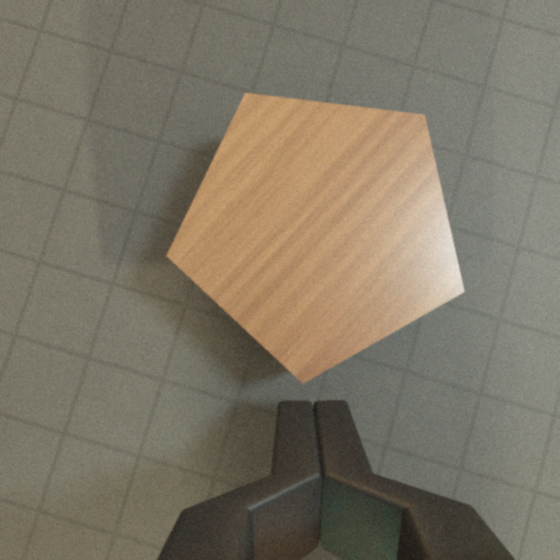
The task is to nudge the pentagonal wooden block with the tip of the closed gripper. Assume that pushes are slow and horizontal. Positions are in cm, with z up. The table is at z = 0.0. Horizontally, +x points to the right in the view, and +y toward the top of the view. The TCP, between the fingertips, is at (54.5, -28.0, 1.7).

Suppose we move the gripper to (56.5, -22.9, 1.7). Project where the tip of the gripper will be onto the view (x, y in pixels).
(383, 252)

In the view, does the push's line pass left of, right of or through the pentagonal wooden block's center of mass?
Right of it

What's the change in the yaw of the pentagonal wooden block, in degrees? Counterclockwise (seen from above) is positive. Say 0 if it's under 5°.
25
